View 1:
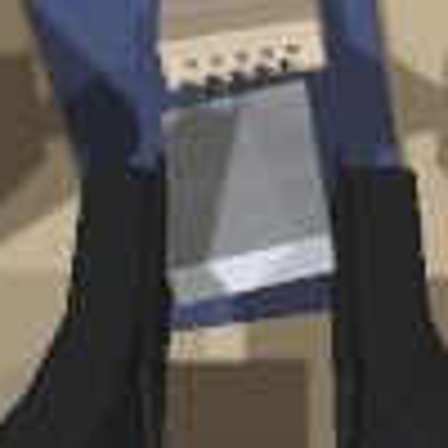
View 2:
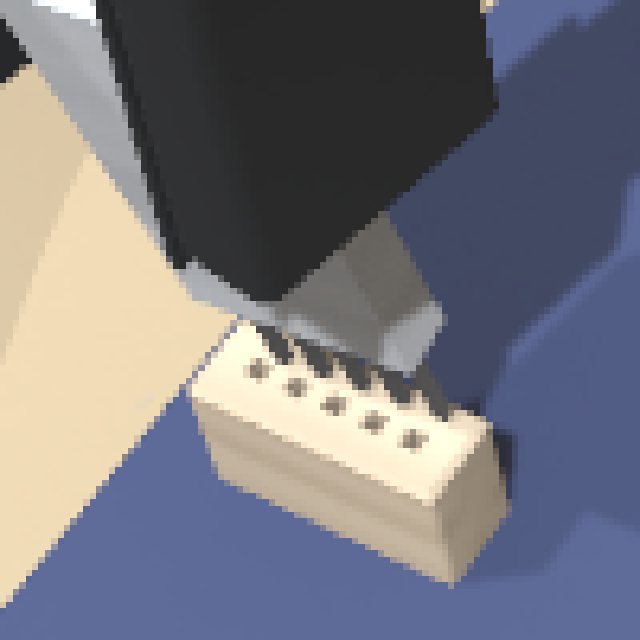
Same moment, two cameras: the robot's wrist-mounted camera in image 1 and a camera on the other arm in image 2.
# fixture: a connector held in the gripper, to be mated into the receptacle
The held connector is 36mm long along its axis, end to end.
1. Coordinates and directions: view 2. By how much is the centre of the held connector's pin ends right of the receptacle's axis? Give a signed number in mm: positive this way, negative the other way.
2

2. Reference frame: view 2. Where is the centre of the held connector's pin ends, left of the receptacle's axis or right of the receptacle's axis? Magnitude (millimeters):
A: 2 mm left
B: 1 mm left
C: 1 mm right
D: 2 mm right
D

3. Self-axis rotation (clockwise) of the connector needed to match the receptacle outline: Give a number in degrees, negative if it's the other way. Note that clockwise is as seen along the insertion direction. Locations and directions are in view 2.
3
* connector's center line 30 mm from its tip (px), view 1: (249, 235)
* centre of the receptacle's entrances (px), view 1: (242, 58)
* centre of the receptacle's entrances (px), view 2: (336, 402)
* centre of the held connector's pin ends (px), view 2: (364, 385)
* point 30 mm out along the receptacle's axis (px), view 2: (223, 35)

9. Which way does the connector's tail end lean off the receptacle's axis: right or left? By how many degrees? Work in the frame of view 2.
left, 9 degrees

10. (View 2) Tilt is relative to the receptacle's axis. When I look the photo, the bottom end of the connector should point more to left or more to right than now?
left
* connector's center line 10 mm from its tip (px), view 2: (304, 289)

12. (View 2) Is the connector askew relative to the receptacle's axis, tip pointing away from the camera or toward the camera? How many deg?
away, 2 degrees

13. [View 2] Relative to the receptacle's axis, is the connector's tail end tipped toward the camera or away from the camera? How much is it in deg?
toward, 2 degrees
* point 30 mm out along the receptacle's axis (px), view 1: (242, 259)
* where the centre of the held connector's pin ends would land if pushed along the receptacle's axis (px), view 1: (234, 70)
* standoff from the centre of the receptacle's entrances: 1 mm
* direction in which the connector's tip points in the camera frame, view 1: [-0.06, -0.55, 0.83]
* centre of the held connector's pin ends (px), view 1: (234, 73)
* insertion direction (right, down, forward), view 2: [0.02, 0.59, 0.81]

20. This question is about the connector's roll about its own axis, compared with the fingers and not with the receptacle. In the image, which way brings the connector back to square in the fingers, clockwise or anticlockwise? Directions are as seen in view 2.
clockwise

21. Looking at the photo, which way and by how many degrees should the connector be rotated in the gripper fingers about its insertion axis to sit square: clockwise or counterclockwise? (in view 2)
clockwise, 13°
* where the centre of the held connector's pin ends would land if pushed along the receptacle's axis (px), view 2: (365, 392)

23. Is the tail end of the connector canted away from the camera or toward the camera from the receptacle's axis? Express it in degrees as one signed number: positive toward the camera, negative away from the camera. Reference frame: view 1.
9

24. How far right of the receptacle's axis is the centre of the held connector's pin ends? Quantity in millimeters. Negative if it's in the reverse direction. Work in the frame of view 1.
-1
